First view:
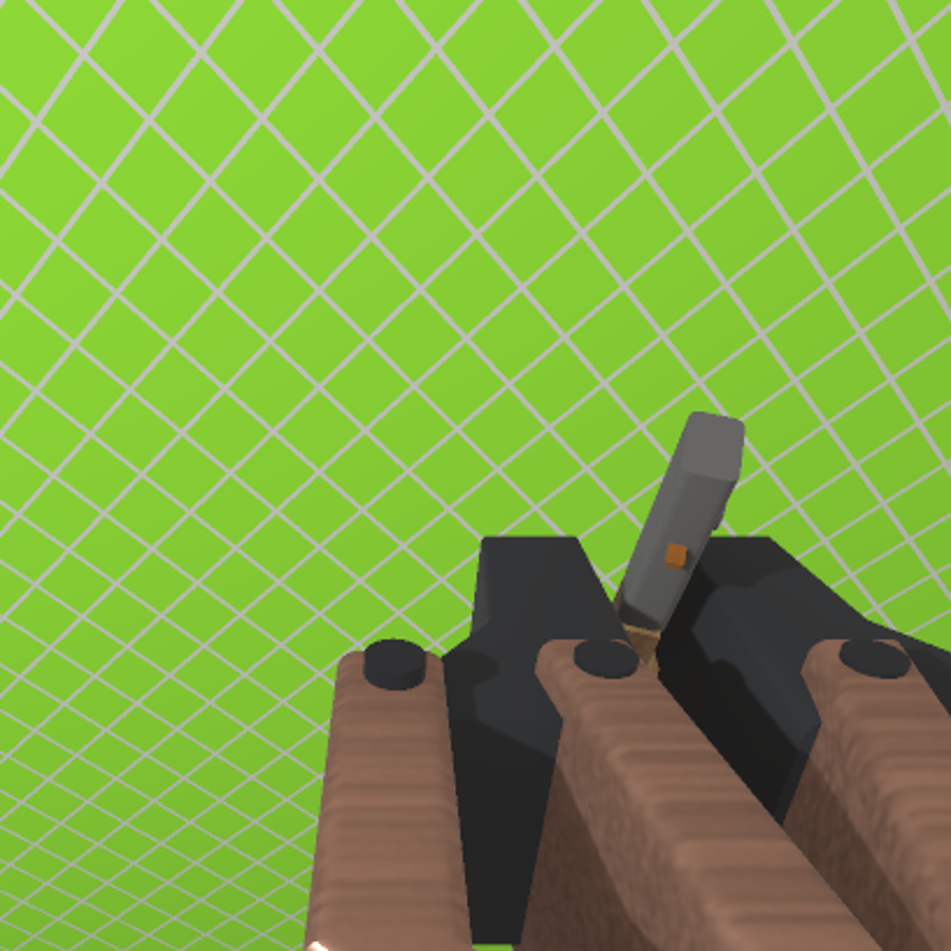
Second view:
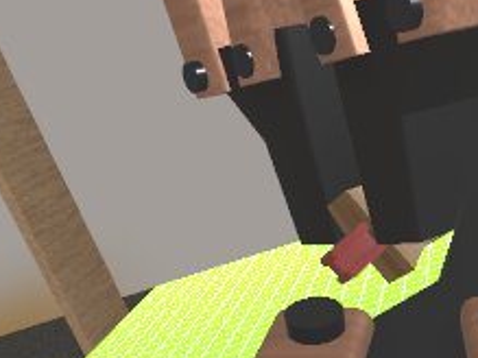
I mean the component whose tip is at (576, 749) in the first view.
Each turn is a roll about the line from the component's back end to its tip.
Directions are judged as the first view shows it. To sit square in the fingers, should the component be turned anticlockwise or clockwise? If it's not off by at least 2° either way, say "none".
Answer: anticlockwise
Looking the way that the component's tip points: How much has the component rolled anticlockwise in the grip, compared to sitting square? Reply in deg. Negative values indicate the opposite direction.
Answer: -18.7
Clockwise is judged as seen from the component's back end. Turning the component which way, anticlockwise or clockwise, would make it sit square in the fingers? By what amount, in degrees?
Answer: anticlockwise, 18.7°
